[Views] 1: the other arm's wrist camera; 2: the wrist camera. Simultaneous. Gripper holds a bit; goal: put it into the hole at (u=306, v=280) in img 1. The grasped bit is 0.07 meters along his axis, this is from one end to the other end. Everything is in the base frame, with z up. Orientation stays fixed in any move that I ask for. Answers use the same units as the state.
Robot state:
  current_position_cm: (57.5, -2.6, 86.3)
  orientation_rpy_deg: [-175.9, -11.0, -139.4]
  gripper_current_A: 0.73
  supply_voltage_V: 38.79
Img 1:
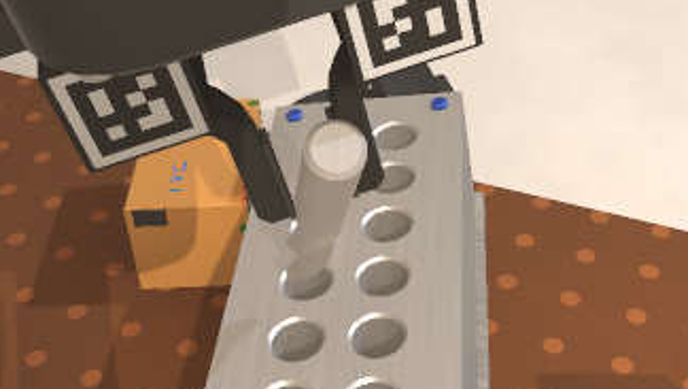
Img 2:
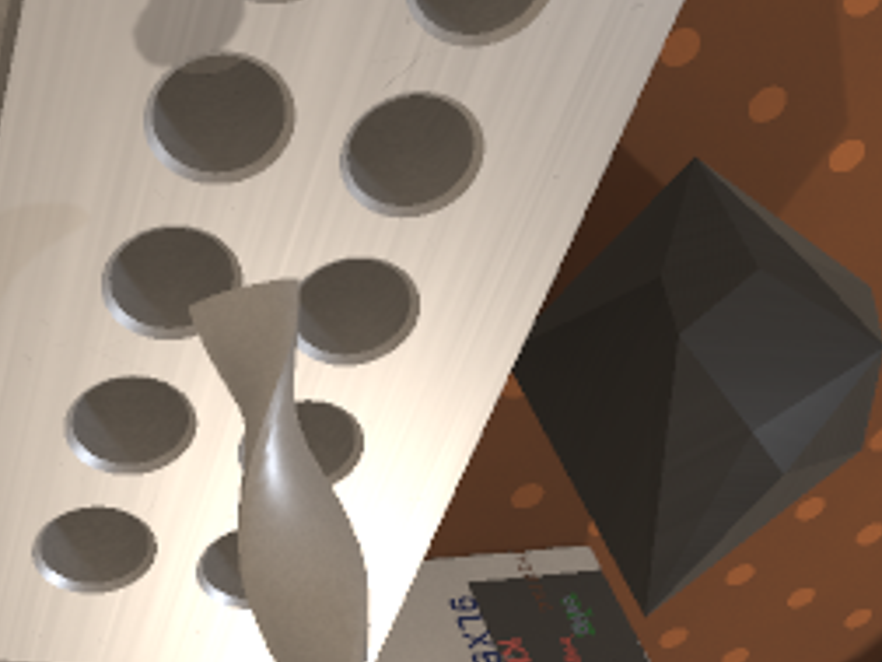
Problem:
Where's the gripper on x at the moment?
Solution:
57.5
